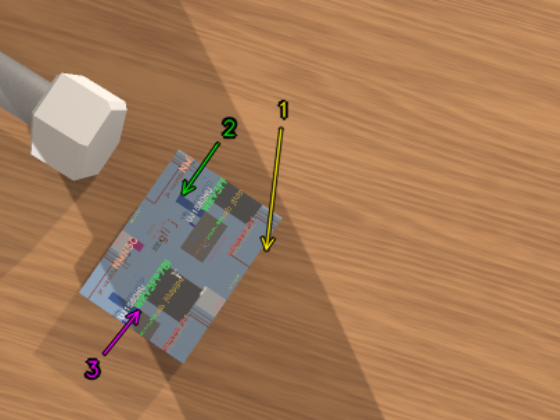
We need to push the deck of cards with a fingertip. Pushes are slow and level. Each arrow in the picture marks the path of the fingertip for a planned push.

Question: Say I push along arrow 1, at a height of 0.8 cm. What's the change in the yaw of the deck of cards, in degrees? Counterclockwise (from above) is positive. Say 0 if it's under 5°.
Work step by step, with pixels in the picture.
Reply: The push goes from (281, 128) to (266, 249).
In the picture, it goes mostly down.
The center of mass is at (180, 258).
The push's line passes right of the center of mass.
Pushing down, right of the center of mass, turns it clockwise.
Answer: -22
